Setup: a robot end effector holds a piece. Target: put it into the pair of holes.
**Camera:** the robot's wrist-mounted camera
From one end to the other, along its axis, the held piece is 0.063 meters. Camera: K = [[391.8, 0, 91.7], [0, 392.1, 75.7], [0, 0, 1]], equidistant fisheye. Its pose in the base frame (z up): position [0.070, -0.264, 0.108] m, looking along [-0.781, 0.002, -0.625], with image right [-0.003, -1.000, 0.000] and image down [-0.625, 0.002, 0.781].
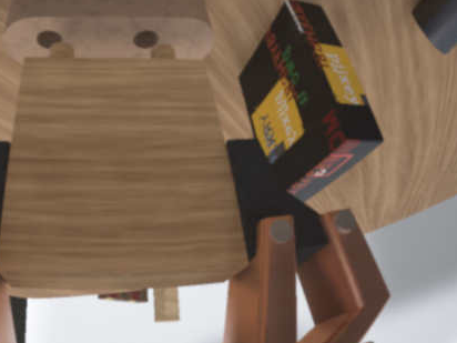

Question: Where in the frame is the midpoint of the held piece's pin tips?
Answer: (112,50)
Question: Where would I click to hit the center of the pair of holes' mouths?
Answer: (97,39)
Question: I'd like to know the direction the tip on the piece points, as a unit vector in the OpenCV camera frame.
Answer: [0.00, -0.74, 0.67]
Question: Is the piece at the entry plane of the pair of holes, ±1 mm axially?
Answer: No
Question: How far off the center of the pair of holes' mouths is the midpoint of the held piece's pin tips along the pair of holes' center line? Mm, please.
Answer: 4.9 mm
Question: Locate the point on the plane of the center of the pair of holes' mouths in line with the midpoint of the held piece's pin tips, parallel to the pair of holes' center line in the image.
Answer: (111,37)
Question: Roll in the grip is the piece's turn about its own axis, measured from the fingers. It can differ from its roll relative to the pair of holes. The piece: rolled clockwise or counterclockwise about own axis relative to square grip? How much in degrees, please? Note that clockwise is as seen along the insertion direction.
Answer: Clockwise, 1.1°
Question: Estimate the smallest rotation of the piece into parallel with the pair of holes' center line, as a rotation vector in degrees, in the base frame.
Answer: [0, -3, 0]
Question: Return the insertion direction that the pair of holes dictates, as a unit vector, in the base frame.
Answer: [0.00, 0.00, -1.00]
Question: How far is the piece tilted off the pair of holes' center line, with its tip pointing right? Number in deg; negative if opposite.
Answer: -0.3
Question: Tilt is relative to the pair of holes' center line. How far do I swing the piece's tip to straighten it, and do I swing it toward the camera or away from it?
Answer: 3.5°, toward the camera
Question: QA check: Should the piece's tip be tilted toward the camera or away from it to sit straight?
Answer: The tip should be tilted 3.5° toward the camera.
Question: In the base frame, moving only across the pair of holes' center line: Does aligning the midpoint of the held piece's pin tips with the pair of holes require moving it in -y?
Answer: No
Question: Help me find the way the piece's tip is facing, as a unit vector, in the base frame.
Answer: [-0.06, 0.00, -1.00]
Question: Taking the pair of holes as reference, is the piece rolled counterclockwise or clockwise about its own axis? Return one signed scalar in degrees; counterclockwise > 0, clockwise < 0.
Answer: -1.2
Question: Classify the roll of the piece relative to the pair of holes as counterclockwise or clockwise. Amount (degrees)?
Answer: Clockwise, 1.2°
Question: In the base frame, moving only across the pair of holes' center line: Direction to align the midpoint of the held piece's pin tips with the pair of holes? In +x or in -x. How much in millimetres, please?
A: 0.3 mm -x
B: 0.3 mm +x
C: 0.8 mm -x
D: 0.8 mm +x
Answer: C
